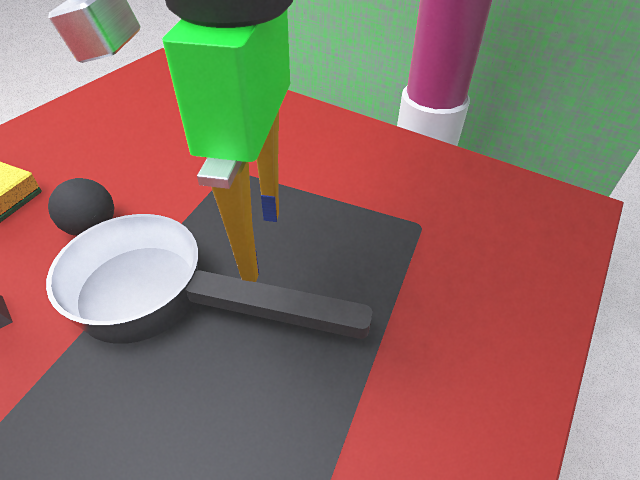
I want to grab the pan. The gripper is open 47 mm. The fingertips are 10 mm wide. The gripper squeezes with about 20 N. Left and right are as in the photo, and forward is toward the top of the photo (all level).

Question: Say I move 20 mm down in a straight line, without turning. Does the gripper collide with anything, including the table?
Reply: No.
